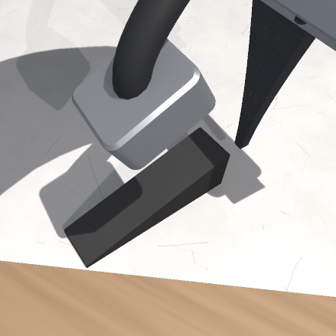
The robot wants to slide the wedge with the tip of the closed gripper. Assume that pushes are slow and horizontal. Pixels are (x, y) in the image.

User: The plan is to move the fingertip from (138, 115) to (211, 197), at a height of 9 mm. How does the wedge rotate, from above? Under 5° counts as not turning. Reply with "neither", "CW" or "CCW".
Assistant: CW
